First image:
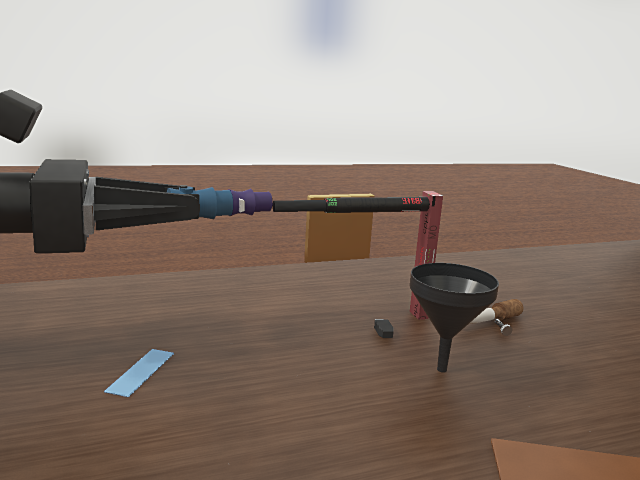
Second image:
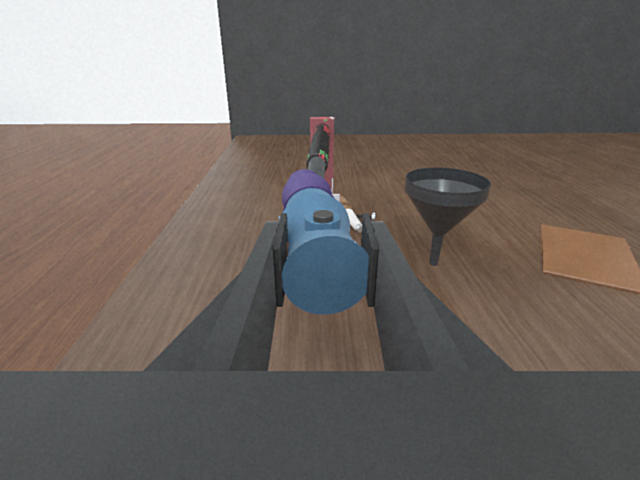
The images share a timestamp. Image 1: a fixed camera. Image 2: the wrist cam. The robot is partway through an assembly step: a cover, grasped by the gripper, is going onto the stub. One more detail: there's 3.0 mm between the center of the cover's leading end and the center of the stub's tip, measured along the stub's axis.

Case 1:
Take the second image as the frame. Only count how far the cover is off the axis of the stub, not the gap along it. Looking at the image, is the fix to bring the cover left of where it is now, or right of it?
The fix is to bring it right.
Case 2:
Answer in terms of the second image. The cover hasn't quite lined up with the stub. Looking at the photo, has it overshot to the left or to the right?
It has overshot to the left.
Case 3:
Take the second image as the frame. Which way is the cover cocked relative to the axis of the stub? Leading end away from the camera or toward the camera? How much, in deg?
away, 3 degrees
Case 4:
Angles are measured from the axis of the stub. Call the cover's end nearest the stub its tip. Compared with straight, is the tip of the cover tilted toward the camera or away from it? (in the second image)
The tip is tilted 3° away from the camera.
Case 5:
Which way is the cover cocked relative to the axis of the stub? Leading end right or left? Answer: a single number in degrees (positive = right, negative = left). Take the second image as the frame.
-8
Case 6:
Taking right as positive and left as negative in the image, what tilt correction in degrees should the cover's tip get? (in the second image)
8°
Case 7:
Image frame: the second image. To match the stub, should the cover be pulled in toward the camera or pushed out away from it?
Pushed out
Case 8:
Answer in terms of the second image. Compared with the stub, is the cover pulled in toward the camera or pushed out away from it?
Pulled in
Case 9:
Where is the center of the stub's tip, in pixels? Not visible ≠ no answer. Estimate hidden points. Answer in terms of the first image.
(273, 206)
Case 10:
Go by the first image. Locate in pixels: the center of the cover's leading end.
(269, 201)
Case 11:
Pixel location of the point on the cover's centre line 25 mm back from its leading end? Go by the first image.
(238, 202)
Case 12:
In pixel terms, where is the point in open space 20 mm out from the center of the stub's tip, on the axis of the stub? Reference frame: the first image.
(248, 206)
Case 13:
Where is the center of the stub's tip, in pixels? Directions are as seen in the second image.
(313, 190)
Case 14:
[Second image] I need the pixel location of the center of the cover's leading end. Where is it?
(304, 186)
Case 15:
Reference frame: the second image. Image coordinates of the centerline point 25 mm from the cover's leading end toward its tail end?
(309, 205)
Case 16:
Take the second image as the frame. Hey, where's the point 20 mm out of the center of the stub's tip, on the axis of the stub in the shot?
(310, 206)
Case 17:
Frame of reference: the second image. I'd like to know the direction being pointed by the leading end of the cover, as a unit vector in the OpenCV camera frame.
[-0.12, -0.44, 0.89]
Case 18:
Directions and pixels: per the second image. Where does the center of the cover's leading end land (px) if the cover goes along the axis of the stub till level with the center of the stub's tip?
(304, 183)
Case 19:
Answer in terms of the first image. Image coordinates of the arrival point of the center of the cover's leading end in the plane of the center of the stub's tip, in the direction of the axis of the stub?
(272, 201)
